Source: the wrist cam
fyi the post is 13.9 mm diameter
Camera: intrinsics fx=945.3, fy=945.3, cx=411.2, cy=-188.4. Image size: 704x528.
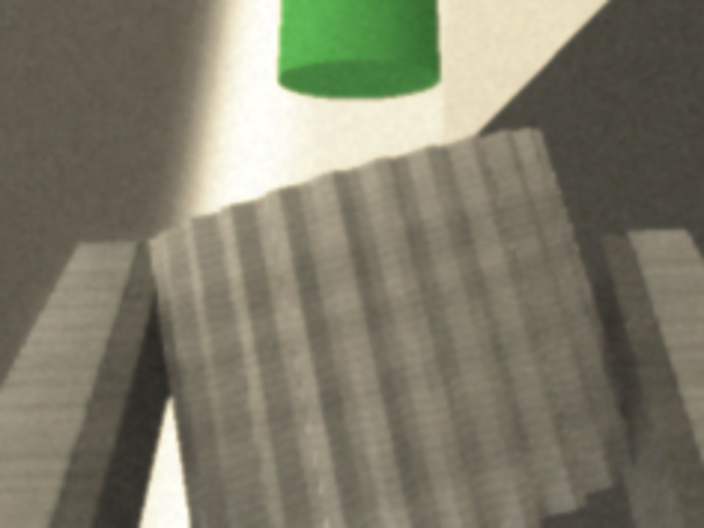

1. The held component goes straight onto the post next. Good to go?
Not yet. Swing the held component's back end 14 deg to the left and 3 deg toward the viewer, pivoting on its leading end. Move the held component 1 mm to the right and 6 mm toward the viewer. Then slide it straight on.
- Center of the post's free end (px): (359, 81)
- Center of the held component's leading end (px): (351, 188)
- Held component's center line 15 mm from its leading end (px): (397, 386)
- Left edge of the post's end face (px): (275, 82)
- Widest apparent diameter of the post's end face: 166 px
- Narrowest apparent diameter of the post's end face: 41 px
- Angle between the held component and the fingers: 45 deg
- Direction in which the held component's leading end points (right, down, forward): [-0.26, -0.87, 0.42]
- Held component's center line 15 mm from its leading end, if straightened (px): (350, 395)
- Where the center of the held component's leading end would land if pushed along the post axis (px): (352, 97)
